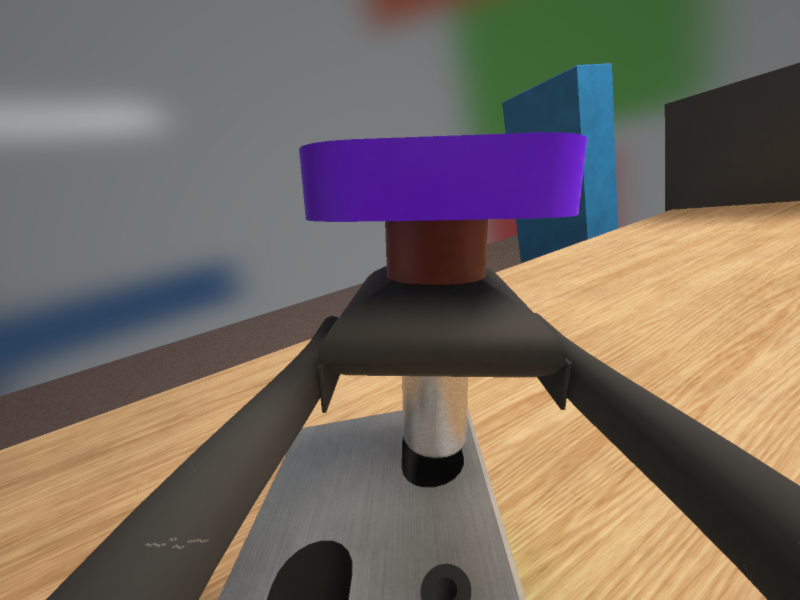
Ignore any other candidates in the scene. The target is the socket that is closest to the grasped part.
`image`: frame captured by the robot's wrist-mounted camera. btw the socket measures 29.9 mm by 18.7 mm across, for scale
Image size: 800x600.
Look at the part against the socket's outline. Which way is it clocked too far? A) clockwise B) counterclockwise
A
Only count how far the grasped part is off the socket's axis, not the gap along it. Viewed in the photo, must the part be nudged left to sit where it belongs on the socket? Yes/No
Yes
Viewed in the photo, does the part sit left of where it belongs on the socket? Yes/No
No
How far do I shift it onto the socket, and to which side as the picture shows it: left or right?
2.4 mm to the left
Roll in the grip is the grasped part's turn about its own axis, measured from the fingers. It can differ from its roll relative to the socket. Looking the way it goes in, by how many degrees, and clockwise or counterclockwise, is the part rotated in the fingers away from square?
It's rotated 3° clockwise away from square.
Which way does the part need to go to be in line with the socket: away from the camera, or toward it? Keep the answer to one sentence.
It needs to go toward the camera.
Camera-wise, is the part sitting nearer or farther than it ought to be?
farther
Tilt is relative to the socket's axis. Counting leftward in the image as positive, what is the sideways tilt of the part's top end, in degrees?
-11°
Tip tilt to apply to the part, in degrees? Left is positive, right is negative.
-11°
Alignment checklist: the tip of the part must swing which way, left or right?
right
